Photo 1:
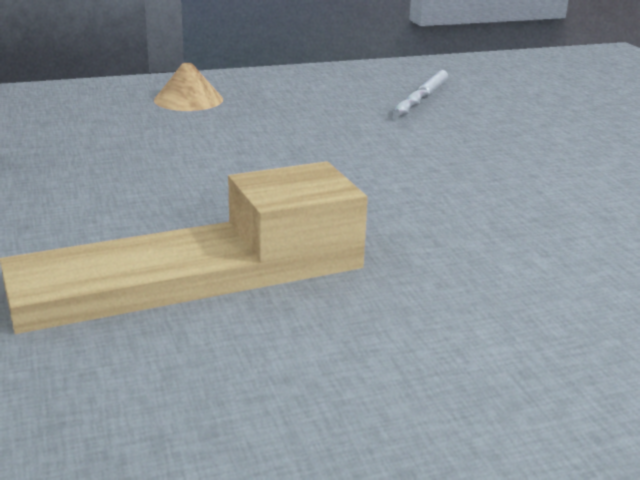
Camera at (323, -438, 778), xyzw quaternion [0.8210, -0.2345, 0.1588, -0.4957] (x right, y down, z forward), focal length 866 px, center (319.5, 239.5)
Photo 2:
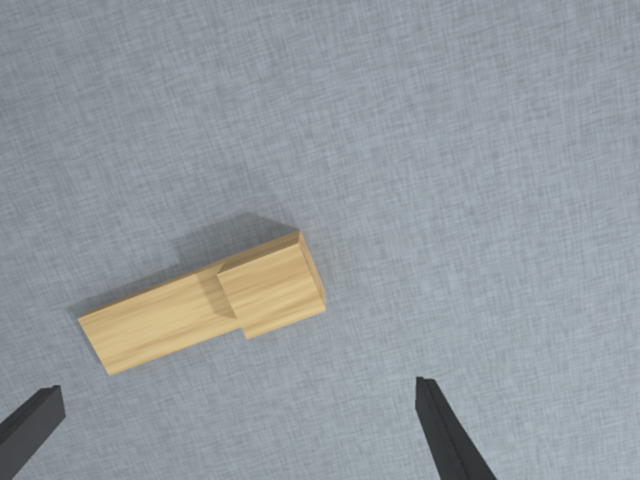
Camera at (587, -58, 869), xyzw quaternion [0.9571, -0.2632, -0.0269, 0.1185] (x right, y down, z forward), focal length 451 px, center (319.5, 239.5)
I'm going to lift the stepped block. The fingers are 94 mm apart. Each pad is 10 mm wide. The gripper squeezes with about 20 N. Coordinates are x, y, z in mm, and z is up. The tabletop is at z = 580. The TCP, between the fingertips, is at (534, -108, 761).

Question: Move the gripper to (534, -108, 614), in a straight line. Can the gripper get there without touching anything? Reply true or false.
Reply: true

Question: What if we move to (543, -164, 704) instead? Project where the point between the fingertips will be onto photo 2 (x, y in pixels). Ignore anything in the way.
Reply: (353, 409)

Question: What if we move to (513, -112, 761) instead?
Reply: (184, 444)

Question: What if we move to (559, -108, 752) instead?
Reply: (320, 336)
